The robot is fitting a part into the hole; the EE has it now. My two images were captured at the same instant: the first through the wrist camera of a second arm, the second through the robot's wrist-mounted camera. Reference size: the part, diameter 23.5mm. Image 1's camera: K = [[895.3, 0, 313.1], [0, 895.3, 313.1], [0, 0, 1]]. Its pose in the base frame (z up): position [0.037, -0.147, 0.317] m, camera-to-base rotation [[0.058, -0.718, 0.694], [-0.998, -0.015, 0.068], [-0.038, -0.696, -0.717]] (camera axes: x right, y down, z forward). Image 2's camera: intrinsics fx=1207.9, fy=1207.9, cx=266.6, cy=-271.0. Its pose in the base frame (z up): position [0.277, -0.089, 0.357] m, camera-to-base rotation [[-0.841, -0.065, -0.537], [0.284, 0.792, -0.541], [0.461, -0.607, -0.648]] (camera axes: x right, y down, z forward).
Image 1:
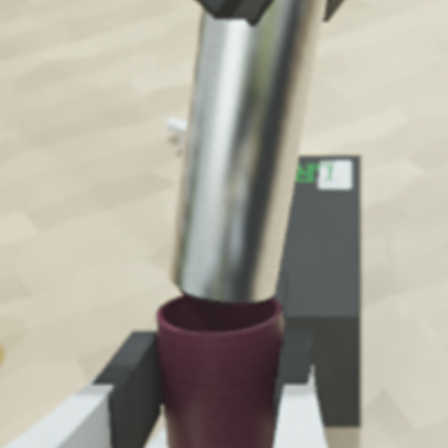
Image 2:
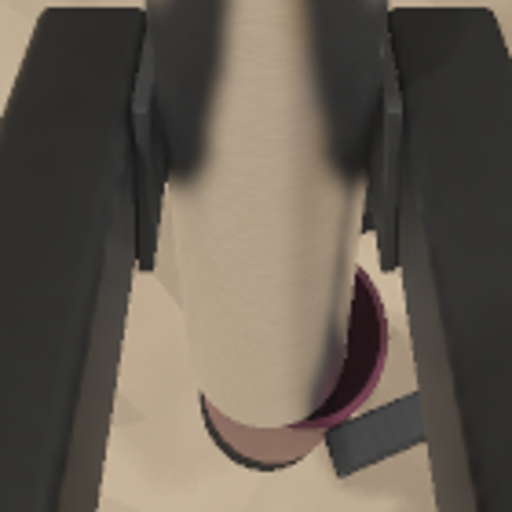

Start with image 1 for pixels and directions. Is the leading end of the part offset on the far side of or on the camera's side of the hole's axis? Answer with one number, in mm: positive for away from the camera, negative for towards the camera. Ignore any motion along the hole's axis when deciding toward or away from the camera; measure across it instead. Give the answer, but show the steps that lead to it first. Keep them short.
Tip at (219, 289), hole at (219, 310)
Gap along the axis ≈ 2.4 mm
Pushed straight in, it lands at (220, 299)
Its miss has a component of 10.4 px away from the camera
Scale that way ≈ 1.69 px/mm
Offset = 10.4 / 1.69 = 6.2 mm
=> 6.2

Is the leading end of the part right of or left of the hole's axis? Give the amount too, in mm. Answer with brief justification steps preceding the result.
Tip at (219, 289), hole at (219, 310)
Gap along the axis ≈ 2.4 mm
Pushed straight in, it lands at (220, 299)
Its miss has a component of 1.6 px right
Scale that way ≈ 4.7 px/mm
Offset = 1.6 / 4.7 = 0.3 mm
=> 0.3 mm right
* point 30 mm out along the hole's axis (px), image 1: (211, 169)
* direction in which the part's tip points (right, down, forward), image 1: [-0.18, 0.92, 0.36]
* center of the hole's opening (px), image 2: (302, 330)
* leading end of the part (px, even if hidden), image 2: (267, 345)
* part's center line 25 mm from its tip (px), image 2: (267, 279)
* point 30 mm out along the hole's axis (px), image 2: (325, 290)
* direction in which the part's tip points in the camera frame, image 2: [0.00, 0.72, 0.70]
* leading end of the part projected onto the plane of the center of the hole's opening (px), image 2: (265, 348)

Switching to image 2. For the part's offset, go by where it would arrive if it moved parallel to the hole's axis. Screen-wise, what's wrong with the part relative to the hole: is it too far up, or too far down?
It's too far down on the screen.

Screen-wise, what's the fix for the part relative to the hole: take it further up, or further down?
Take it further up on the screen.
